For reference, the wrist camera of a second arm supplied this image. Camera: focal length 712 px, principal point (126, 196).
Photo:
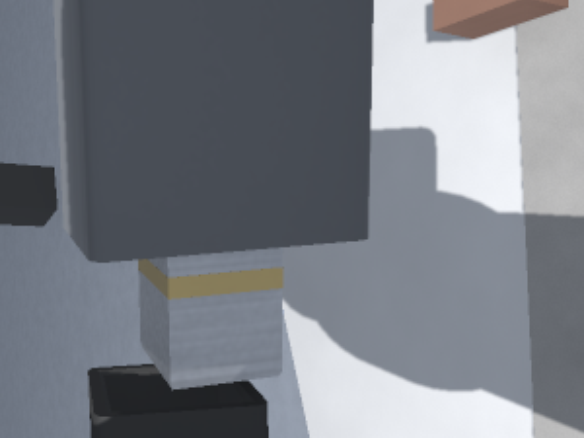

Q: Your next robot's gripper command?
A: Swing the held component's tail end 7° further from the camera, pivoting on its tip. Twist it 7° clockwise, as seen from its tail end. Shift the held component 4.1 mm to the left and 0.9 mm nearer to the camera. Then guide it straight in.
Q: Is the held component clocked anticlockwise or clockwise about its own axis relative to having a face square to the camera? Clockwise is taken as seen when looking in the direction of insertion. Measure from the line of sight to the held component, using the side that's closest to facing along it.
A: anticlockwise
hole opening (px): (169, 384)
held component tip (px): (207, 362)
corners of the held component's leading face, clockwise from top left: (144, 349), (236, 339), (278, 376), (172, 389)
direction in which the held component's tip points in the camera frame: [0.03, 0.99, 0.15]
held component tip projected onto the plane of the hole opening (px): (208, 381)
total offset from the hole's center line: 4.2 mm
